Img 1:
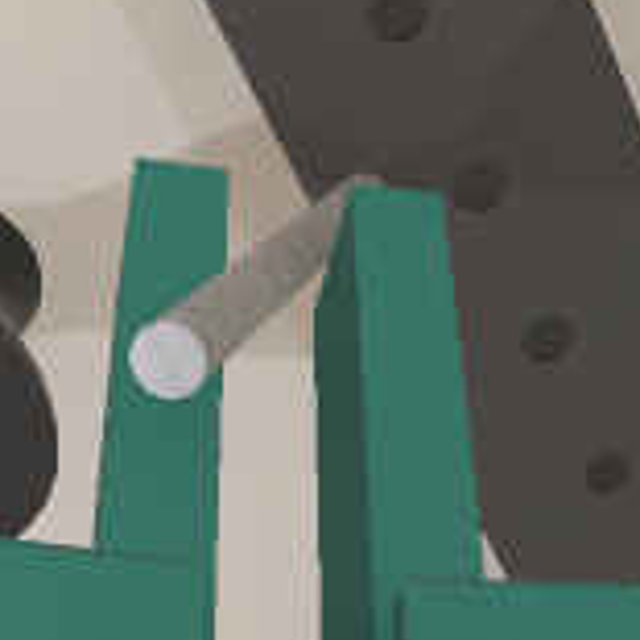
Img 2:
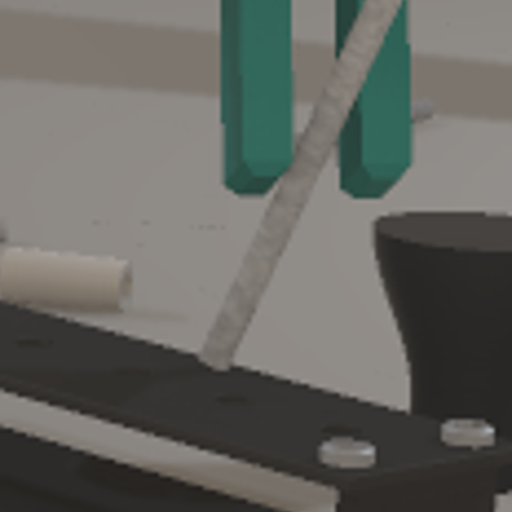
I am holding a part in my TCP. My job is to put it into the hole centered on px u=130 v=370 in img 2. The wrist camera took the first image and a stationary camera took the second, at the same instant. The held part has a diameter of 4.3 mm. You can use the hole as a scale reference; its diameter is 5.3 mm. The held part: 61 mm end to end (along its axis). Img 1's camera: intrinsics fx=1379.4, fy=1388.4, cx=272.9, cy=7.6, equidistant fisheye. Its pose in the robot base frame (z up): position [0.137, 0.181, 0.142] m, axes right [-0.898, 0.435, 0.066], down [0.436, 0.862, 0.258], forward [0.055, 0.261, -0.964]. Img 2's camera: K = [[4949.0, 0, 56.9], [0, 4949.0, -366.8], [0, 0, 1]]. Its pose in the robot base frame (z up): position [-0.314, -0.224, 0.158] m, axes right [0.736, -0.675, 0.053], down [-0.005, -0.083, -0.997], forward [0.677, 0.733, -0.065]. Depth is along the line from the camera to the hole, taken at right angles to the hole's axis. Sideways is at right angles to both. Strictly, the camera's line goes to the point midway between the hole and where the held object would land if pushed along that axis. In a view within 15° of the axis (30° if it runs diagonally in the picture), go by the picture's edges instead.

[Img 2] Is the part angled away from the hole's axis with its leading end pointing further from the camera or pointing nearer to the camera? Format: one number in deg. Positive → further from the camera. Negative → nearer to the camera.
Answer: 8
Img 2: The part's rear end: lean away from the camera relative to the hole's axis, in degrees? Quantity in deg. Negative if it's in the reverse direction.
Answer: -8
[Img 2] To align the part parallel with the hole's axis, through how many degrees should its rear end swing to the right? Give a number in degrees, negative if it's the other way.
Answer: -21
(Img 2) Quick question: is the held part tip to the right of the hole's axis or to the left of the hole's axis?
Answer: right
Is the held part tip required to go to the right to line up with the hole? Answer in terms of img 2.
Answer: no
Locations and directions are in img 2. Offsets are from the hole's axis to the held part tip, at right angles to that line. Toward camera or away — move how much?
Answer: 3.7 mm toward the camera.
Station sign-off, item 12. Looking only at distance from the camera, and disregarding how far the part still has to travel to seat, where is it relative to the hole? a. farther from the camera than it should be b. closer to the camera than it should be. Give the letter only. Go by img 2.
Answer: a
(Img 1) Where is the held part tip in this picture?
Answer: (363, 195)
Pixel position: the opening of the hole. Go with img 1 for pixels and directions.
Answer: (479, 187)
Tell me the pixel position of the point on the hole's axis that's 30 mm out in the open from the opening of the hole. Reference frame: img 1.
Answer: (556, 332)
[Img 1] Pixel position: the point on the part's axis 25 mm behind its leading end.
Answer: (308, 242)
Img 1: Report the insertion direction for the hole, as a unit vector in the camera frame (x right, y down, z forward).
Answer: [-0.07, -0.26, 0.96]
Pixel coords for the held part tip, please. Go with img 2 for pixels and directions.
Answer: (213, 362)
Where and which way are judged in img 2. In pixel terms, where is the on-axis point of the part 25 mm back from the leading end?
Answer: (290, 197)
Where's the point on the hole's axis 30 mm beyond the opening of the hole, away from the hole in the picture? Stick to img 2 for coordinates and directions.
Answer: (142, 145)
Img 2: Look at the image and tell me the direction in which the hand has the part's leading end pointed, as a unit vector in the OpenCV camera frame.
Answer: [-0.40, 0.89, 0.20]
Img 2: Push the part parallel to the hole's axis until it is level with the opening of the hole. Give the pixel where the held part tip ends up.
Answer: (212, 369)
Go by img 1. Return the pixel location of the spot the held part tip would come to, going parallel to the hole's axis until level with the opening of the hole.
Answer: (362, 191)
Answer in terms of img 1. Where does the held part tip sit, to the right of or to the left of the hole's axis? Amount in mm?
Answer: 10.5 mm left
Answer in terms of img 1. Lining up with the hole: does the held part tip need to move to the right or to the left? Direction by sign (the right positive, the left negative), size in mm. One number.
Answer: 10.5
